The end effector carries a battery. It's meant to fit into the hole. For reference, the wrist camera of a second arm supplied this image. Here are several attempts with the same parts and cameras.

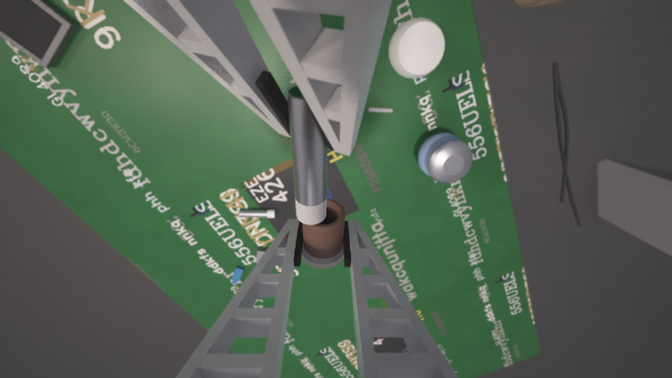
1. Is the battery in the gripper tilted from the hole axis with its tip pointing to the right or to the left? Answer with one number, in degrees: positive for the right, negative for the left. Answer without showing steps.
1
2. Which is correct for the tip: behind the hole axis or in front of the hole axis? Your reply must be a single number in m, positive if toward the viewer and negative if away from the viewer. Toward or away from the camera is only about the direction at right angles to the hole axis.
0.0059
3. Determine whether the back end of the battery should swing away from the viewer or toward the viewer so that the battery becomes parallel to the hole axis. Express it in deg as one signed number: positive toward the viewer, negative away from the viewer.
-1
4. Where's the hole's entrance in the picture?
(323, 211)
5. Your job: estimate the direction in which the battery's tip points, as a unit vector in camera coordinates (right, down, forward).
[-0.04, 0.78, 0.63]

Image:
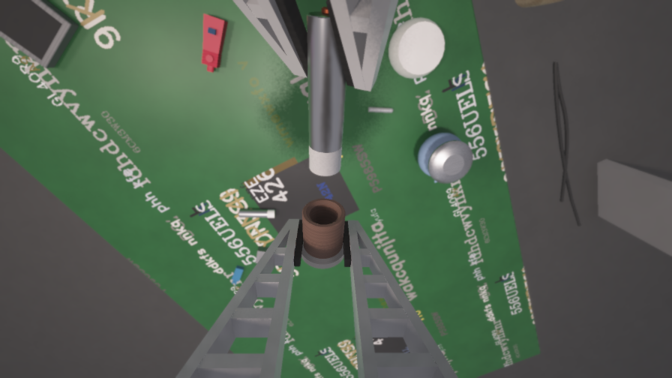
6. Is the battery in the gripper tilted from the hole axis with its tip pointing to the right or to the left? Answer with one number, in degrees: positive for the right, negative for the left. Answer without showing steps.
0
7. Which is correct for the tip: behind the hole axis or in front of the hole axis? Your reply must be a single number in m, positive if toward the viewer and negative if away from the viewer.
0.0000
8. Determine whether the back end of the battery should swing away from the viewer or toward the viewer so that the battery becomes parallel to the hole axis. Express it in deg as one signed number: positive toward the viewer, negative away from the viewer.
0
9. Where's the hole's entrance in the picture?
(323, 211)
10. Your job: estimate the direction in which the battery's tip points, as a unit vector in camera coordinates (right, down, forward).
[-0.05, 0.79, 0.61]

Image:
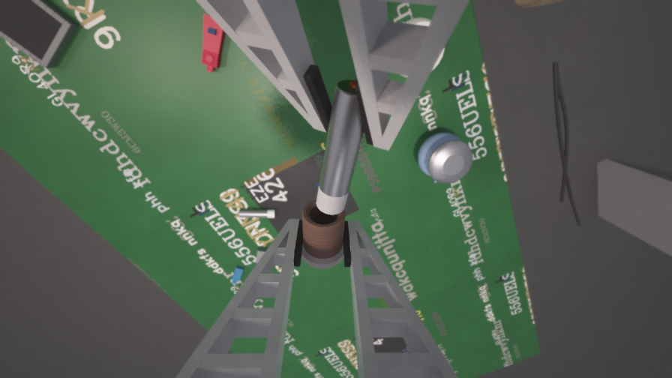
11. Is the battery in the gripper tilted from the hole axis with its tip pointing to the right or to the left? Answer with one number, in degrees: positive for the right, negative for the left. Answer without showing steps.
-7
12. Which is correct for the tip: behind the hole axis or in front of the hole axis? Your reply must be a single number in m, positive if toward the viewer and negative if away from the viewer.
0.0019
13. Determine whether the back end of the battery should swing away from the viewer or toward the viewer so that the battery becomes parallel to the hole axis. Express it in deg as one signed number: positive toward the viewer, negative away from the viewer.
-4
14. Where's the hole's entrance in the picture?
(323, 211)
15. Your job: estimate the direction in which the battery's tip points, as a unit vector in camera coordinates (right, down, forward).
[-0.17, 0.74, 0.66]

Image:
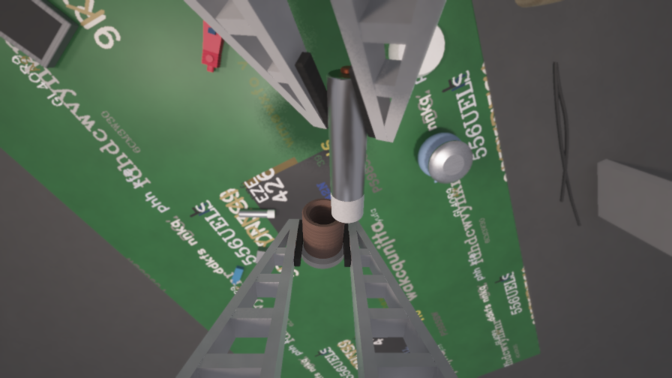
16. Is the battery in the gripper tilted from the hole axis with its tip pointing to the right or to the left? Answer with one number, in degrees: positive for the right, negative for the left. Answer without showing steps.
4
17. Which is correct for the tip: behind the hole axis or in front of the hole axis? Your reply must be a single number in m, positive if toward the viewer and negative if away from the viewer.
0.0101
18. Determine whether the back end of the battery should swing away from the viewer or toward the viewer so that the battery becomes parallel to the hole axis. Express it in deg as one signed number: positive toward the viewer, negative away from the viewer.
2
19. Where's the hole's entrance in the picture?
(323, 211)
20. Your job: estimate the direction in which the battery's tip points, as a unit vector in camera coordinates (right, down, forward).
[0.02, 0.81, 0.58]
